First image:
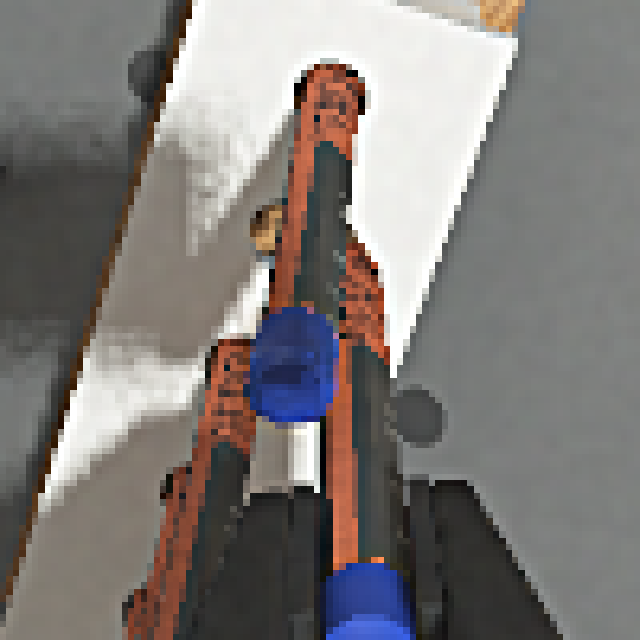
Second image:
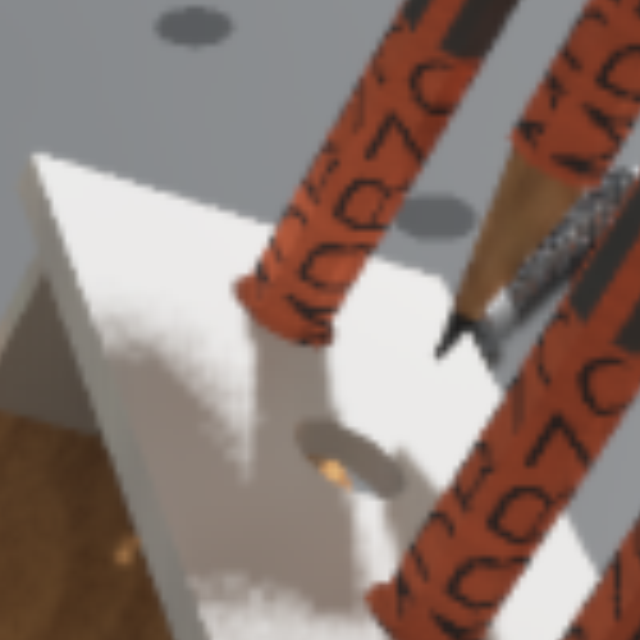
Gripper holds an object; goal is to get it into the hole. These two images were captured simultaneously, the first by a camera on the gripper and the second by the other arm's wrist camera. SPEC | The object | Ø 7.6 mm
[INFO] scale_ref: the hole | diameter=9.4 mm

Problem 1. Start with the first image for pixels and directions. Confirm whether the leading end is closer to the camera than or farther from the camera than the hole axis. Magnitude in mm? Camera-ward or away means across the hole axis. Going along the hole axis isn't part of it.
closer, 5 mm

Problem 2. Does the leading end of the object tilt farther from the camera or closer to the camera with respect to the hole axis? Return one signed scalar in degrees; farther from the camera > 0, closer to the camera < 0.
3

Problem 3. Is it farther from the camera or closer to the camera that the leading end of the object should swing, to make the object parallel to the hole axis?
closer
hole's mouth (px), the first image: (283, 236)
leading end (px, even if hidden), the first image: (345, 223)
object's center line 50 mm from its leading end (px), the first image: (354, 383)
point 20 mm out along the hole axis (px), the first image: (272, 299)
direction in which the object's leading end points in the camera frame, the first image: [-0.04, -0.27, 0.96]
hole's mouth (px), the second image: (350, 457)
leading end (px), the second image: (437, 358)
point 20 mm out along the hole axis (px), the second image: (478, 243)
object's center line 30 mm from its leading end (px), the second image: (633, 25)
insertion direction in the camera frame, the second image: [-0.45, 0.80, 0.41]
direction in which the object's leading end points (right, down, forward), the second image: [-0.46, 0.82, 0.34]
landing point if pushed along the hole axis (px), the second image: (397, 425)
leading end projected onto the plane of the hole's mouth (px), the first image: (347, 204)
